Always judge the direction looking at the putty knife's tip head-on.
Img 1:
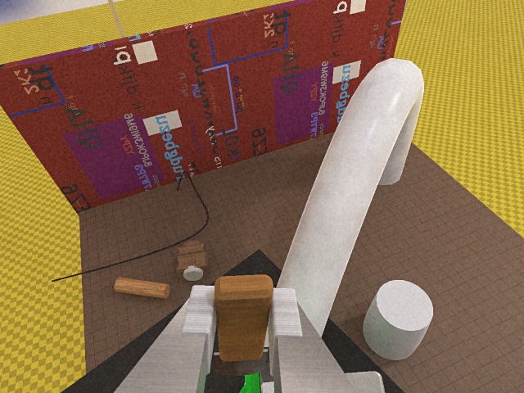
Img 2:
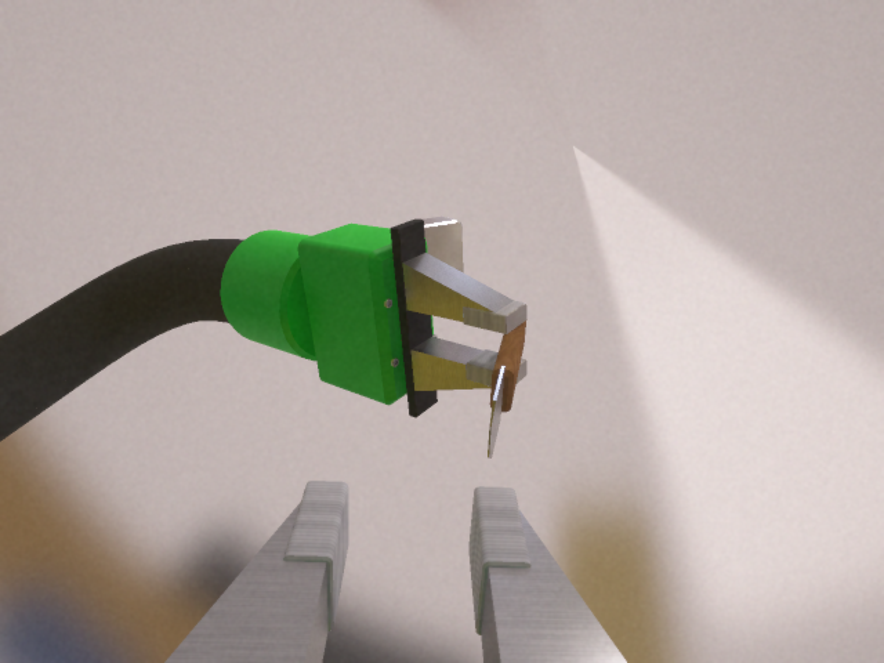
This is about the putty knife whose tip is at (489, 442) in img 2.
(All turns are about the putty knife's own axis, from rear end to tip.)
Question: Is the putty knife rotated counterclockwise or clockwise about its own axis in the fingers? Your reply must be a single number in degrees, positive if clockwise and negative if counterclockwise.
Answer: 5.2

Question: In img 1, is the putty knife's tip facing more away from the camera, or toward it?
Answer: Away
